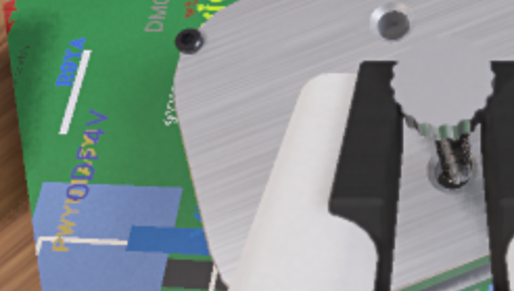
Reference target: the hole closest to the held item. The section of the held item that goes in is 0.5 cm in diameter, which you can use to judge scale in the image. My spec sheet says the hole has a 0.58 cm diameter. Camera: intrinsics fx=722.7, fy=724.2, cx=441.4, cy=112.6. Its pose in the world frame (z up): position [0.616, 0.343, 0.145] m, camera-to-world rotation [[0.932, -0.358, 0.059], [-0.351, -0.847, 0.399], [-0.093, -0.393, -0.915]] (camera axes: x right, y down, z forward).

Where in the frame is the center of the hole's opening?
[452, 169]

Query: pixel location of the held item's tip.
[457, 168]

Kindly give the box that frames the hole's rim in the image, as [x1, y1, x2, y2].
[433, 152, 470, 187]

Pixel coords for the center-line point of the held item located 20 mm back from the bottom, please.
[448, 116]

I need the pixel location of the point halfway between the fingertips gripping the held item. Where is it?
[441, 104]

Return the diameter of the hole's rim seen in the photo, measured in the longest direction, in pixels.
37 px

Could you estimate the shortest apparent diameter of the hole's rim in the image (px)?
35 px

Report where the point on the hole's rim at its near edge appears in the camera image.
[456, 186]

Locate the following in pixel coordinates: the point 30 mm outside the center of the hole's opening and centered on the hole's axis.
[432, 88]

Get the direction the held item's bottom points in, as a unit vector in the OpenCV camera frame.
[0.08, 0.41, 0.91]

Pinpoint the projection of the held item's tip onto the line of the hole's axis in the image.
[450, 164]

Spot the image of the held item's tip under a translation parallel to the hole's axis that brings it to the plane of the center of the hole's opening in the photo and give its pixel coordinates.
[458, 173]

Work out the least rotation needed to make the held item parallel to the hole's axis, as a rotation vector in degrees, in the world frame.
[0, -1, 0]

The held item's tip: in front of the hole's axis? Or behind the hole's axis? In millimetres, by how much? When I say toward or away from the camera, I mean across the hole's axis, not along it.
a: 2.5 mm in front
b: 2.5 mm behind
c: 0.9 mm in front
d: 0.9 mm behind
c

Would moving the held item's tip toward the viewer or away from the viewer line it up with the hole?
Away

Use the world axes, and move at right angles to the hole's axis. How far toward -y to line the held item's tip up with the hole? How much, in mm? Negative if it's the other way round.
-1.0

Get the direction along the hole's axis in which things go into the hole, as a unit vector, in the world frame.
[0.00, 0.00, -1.00]
